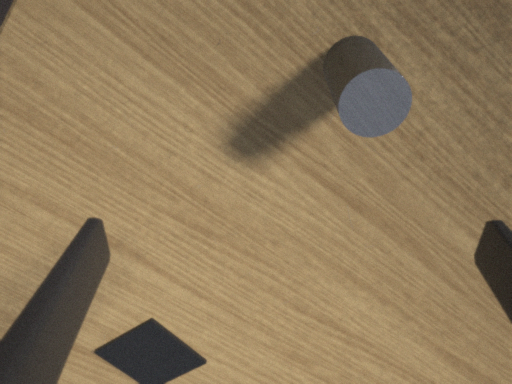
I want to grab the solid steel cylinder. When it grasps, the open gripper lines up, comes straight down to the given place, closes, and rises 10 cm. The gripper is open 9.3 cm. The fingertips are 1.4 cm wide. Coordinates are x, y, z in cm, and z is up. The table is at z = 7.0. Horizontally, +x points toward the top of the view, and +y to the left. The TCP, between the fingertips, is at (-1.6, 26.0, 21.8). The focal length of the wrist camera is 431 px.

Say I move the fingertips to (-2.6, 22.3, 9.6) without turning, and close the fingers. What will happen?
It's held firmly, and lifts cleanly.
